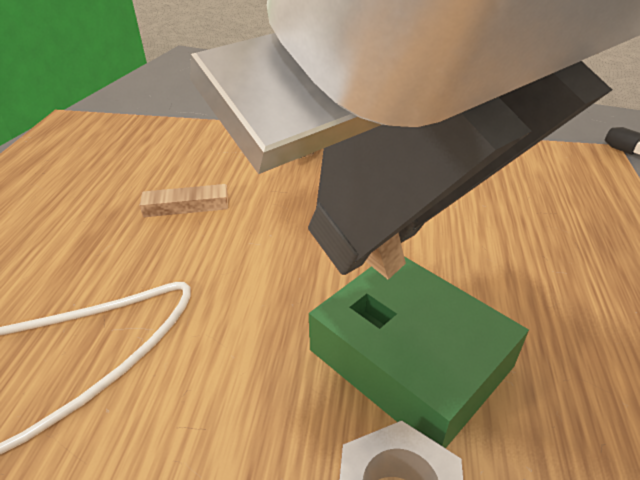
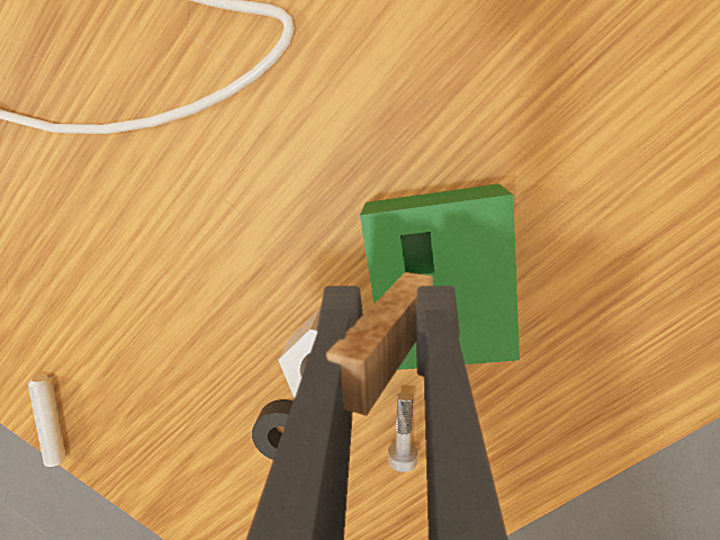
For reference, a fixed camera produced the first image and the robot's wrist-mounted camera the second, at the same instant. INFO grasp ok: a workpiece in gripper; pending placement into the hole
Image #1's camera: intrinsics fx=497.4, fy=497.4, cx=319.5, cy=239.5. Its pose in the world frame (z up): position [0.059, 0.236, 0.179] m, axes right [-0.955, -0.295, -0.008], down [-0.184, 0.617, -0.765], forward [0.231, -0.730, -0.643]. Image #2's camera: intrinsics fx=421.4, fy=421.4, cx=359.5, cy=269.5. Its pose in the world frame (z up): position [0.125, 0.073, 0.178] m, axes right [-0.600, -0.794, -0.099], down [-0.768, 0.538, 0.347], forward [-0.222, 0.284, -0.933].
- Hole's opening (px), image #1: (373, 310)
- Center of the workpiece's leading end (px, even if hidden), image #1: (383, 261)
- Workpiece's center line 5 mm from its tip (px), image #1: (381, 254)
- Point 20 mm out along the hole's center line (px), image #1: (376, 275)
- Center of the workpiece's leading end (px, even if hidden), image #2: (419, 294)
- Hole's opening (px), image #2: (417, 254)
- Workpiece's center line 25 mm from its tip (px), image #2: (389, 331)
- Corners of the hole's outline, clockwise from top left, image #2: (400, 235), (430, 231), (434, 272), (405, 276)
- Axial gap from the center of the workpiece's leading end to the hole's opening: 30.1 mm
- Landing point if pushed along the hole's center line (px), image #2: (416, 262)
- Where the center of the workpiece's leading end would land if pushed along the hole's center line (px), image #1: (378, 316)
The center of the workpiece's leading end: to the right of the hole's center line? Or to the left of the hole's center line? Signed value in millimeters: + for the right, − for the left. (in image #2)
-0.7
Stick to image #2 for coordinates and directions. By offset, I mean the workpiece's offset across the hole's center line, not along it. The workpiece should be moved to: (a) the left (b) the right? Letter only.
b
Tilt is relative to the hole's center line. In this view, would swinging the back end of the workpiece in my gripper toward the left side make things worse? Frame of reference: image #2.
Yes
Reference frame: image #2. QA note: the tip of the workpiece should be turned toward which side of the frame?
Left
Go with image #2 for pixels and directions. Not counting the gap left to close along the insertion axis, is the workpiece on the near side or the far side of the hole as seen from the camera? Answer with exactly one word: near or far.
far
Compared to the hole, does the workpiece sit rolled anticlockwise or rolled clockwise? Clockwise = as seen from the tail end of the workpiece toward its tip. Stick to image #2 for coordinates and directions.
Clockwise
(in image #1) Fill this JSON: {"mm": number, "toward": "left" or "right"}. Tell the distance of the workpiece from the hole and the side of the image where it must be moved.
{"mm": 2.3, "toward": "left"}
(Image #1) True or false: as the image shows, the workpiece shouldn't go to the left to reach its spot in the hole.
False
